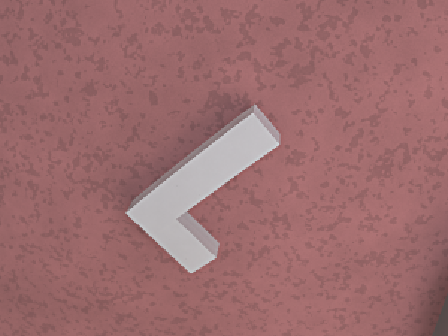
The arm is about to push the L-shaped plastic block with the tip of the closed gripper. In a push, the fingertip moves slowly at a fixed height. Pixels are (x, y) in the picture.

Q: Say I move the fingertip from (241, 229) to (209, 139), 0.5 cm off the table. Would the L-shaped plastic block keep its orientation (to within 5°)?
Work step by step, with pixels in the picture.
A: In the picture, it goes mostly up.
The center of mass is at (195, 193).
The push's line passes right of the center of mass.
Pushing up, right of the center of mass, turns it counterclockwise.
Answer: No
